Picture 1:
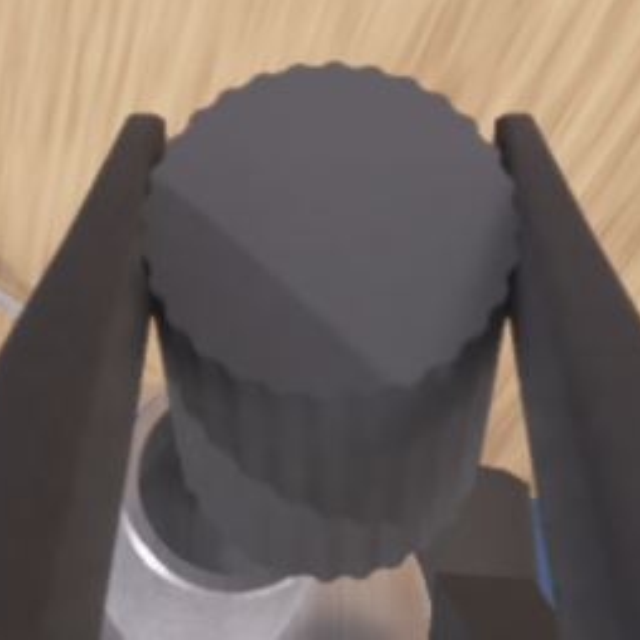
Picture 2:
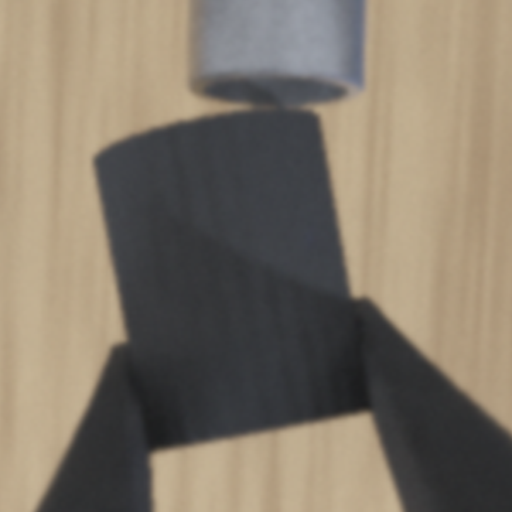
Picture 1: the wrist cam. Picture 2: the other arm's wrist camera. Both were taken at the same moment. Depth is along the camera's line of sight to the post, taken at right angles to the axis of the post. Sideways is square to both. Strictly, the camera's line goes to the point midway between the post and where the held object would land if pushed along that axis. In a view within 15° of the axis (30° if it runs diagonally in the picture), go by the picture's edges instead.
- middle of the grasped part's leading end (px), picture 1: (330, 420)
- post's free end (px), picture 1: (231, 476)
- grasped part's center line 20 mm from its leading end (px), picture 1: (330, 246)
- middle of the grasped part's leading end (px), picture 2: (206, 140)
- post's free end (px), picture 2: (275, 92)
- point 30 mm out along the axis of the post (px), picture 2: (268, 489)
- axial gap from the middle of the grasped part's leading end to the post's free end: 3.2 mm
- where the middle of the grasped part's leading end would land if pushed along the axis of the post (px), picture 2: (206, 97)
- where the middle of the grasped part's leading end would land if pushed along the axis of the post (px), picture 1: (319, 444)
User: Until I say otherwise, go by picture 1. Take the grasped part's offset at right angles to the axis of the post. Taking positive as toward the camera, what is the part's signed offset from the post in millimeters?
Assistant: -4.0 mm
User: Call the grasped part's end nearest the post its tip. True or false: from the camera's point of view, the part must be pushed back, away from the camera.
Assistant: False
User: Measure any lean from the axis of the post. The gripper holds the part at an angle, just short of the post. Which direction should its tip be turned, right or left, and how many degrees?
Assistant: Left, 10 degrees
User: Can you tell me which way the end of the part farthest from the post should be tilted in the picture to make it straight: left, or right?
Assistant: Right
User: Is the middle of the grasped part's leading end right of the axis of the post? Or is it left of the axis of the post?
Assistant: right
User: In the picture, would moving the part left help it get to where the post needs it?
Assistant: Yes
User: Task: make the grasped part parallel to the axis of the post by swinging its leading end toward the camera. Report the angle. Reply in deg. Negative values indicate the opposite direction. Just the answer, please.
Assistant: +6
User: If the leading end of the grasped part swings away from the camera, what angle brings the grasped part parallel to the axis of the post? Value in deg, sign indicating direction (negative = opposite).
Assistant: -6
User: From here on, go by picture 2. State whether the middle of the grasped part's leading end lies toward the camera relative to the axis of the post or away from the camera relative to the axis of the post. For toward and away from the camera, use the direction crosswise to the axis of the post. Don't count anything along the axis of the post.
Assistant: away
